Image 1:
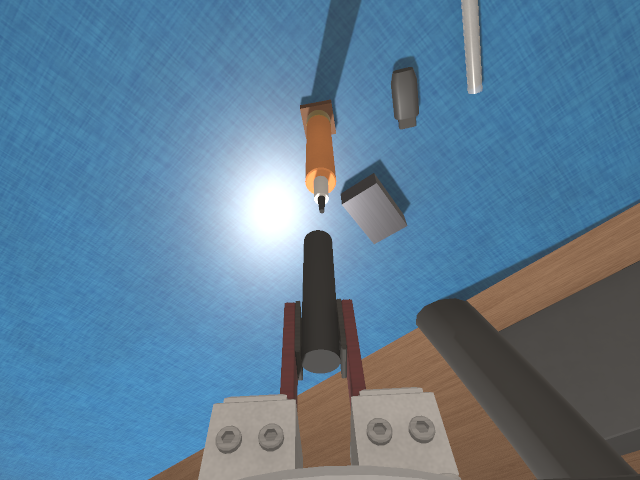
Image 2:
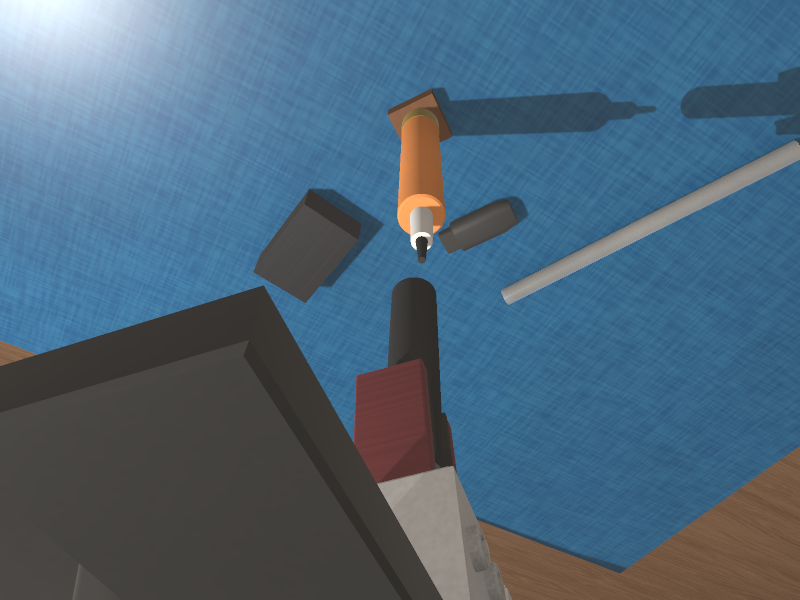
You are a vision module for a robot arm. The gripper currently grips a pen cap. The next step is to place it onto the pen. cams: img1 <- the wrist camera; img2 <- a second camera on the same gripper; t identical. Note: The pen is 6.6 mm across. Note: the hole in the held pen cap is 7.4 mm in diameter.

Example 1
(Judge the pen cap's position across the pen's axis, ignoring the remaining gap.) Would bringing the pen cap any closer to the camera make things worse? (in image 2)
Yes
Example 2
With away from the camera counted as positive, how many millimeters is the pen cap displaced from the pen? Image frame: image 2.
-1.3 mm
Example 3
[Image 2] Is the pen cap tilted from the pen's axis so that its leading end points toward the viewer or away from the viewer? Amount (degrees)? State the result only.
0 degrees
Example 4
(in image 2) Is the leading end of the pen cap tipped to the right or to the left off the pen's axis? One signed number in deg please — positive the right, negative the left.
0
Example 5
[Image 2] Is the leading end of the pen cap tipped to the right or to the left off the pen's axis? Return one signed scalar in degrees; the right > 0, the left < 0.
0
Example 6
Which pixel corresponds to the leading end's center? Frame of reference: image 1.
(318, 241)
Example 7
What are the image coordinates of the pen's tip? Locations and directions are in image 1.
(321, 211)
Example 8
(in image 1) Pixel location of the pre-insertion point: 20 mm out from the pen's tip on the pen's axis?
(323, 241)
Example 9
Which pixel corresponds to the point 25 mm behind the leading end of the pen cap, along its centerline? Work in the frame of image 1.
(319, 288)
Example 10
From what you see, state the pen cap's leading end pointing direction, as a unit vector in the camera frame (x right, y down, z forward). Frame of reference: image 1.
[-0.01, -0.62, 0.78]
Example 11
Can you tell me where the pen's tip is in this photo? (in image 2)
(421, 260)
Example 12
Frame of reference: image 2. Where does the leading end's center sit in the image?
(414, 295)
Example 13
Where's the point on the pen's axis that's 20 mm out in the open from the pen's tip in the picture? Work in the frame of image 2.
(422, 305)
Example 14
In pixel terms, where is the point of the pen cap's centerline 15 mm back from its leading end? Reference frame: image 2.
(413, 335)
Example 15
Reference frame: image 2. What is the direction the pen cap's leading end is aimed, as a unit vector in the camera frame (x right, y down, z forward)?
[0.02, -0.58, 0.82]
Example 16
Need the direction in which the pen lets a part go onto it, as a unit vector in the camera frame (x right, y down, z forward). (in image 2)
[0.02, -0.58, 0.82]
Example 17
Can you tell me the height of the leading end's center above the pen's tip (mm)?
17.7
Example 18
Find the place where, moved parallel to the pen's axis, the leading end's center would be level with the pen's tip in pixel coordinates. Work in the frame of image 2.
(414, 255)
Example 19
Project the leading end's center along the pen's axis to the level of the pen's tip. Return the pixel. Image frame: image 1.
(317, 214)
